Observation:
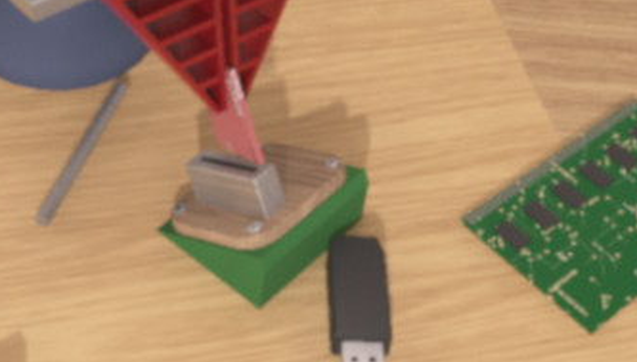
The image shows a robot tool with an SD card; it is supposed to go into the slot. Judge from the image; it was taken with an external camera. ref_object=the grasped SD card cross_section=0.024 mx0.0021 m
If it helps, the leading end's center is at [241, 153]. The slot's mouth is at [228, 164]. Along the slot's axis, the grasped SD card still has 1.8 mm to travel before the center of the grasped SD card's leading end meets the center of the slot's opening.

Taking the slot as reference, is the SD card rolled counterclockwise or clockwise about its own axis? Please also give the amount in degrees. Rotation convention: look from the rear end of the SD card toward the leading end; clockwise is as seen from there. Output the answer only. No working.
clockwise, 14 degrees
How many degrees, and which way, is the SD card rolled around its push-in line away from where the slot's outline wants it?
14° clockwise.
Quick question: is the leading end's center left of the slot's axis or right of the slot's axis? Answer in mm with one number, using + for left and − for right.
-4.7
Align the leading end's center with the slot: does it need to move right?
no
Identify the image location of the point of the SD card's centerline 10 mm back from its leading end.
[232, 124]
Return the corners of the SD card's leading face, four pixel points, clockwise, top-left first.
[219, 144], [224, 141], [264, 162], [259, 165]
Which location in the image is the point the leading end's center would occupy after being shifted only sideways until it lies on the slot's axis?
[226, 159]
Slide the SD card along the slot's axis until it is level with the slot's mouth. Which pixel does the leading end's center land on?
[243, 158]
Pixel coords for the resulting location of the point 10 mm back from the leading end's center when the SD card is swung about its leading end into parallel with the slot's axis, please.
[232, 124]
